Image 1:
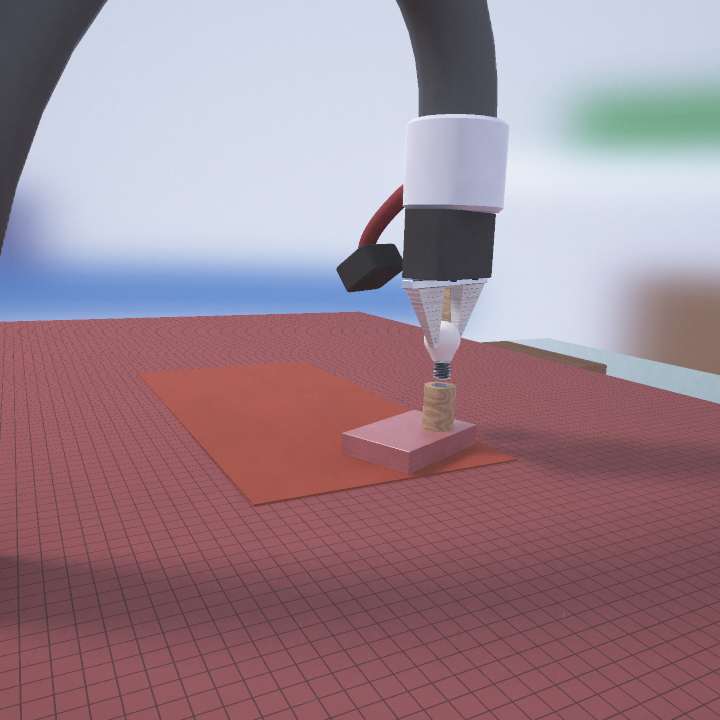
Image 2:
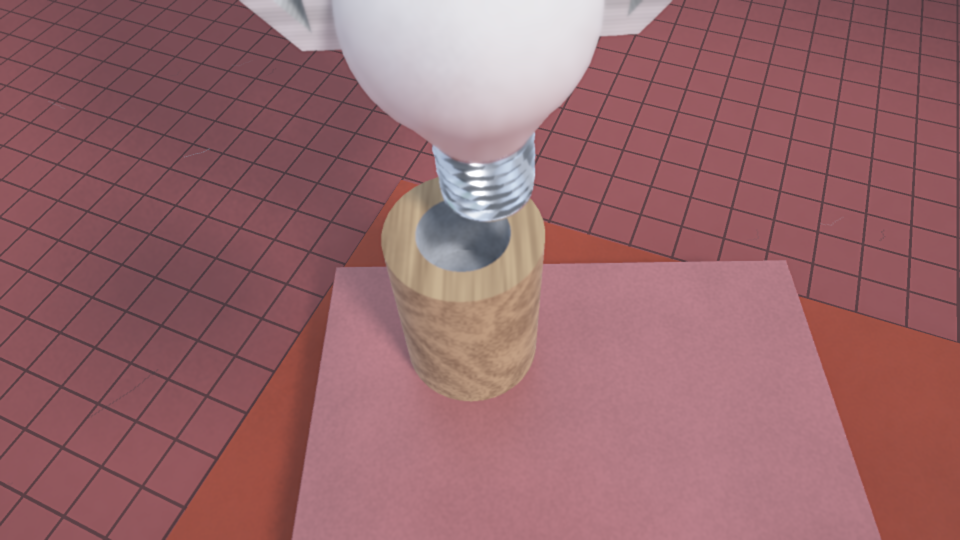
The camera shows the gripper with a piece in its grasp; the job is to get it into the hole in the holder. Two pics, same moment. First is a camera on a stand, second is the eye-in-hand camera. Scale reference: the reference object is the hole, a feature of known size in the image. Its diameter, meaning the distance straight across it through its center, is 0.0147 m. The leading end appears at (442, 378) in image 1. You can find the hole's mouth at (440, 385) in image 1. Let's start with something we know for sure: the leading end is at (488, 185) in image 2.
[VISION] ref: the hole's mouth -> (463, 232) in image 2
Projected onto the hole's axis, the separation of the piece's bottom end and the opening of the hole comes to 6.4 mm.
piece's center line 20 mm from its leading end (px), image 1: (442, 353)
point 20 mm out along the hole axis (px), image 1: (441, 360)
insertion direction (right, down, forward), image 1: [-0.03, 0.98, 0.19]
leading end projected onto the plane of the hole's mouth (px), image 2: (488, 214)
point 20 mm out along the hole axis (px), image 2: (454, 134)
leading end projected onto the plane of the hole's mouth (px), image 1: (441, 386)

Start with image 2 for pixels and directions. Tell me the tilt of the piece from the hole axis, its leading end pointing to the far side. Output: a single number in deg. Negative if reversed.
5.3

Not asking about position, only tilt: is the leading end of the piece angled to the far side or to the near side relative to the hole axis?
far side

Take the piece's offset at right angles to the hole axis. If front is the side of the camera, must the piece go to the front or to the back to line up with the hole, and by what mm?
To the front, 3.4 mm.

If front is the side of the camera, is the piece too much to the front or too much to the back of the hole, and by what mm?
Too much to the back, 3.4 mm.
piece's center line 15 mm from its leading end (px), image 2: (480, 113)

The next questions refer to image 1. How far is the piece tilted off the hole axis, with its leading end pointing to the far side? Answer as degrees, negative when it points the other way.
-5.1
